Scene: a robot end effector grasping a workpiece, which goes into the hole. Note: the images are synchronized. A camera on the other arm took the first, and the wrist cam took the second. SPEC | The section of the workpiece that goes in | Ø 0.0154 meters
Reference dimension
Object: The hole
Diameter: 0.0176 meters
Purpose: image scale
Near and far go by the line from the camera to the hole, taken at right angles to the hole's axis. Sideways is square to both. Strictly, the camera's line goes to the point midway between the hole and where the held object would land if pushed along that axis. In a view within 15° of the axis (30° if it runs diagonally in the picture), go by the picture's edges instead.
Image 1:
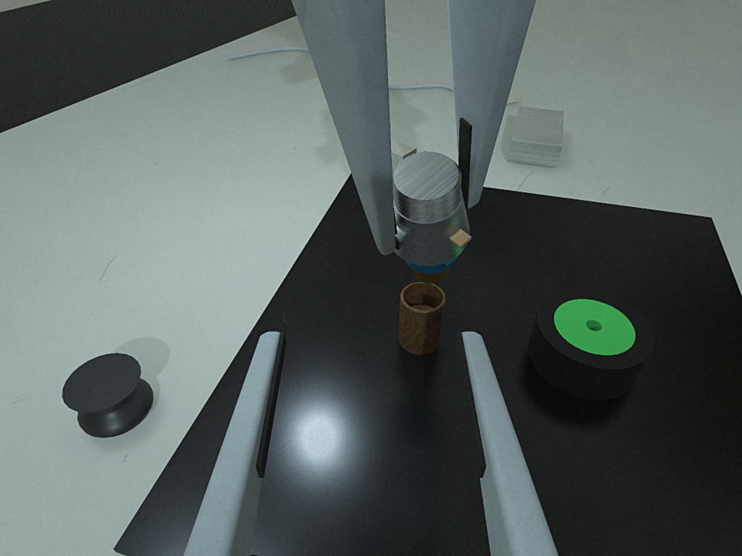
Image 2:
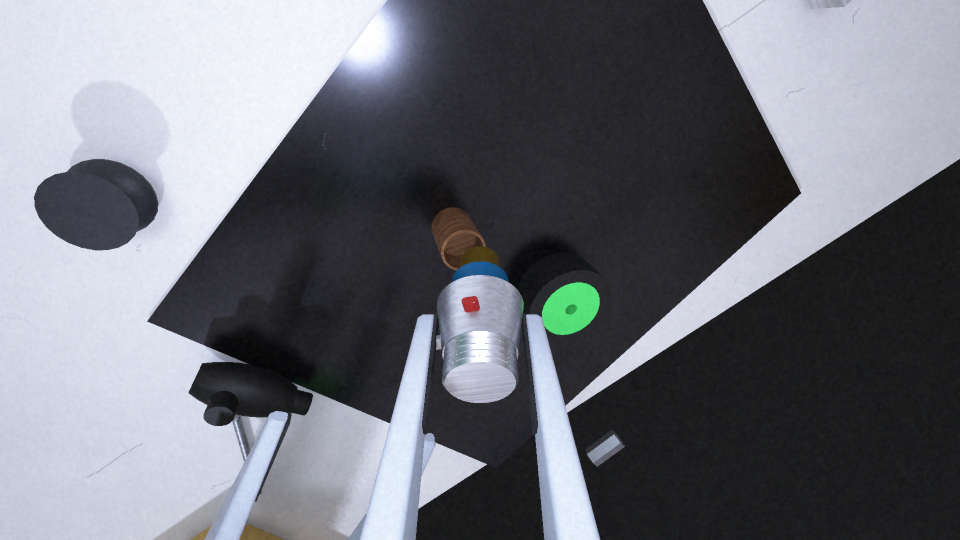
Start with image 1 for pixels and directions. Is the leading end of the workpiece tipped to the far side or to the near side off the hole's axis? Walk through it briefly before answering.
If it were straight, the workpiece would be seen about 50° from end-on
It's seen about 33° from end-on
Its back end leans 50 - 33 = 17° to the near side, so its leading end points to the far side
Answer: Far side
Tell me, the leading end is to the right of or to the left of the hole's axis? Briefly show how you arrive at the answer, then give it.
Leading end at [430, 269], hole at [423, 296]
Gap along the axis ≈ 12.9 mm
Pushed straight in, it lands at [428, 291]
Its miss has a component of 5.1 px right
Scale that way ≈ 2.26 px/mm
Offset = 5.1 / 2.26 = 2.3 mm
Answer: Right
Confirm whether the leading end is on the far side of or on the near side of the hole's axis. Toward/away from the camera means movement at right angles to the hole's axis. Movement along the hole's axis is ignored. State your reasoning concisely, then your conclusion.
Image 1: leading end at [430, 269], hole at [423, 296]
Image 2: leading end at [480, 260], hole at [464, 251]
Let g be the gap along the axis, d the offset away from image 1's camera, and s the offset to the right in image 1
s ≈ 2.3 mm
In image 1 it looks 11.9 mm out along the axis: 0.73 g + 0.68 d = 11.9
In image 2 it looks 6.3 mm out along the axis: 0.48 g - 0.46 d + 0.74 s = 6.3
Solving: g = 13.0 mm, d = 3.6 mm
Answer: Far side
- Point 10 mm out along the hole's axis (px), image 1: [424, 279]
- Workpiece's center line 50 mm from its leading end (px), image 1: [426, 191]
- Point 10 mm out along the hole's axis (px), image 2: [469, 261]
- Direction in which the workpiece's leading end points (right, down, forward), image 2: [0.00, -0.66, 0.76]
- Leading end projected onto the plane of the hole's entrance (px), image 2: [472, 247]
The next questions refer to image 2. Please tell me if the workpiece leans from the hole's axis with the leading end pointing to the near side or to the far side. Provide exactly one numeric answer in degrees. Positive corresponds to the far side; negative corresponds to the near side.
-5
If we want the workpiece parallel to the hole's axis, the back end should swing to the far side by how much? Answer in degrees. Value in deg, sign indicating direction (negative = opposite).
-5
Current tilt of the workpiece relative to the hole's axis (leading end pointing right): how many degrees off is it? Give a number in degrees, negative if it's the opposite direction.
18
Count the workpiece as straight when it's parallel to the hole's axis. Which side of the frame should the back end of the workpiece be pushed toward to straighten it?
Right
